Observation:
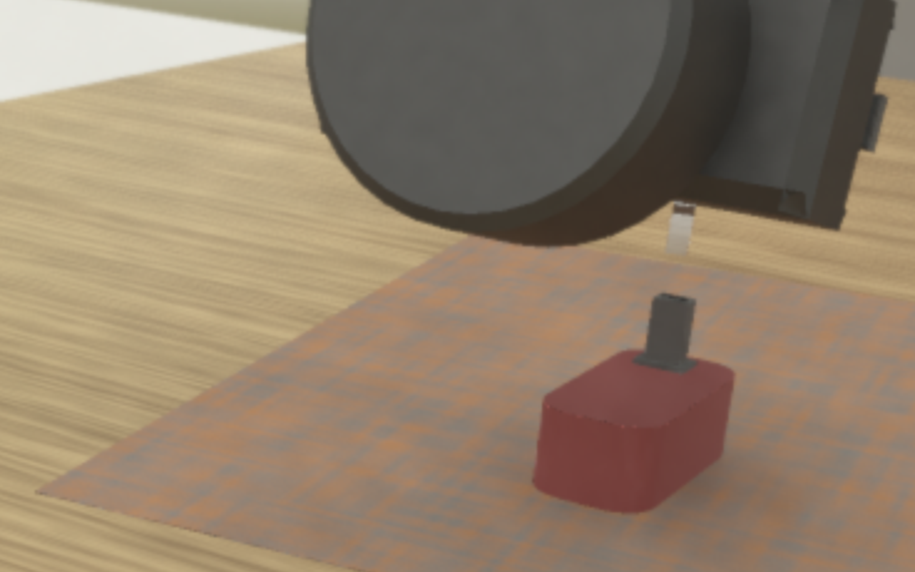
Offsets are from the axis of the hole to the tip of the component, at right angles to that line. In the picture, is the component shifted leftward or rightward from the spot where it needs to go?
It's shifted leftward.
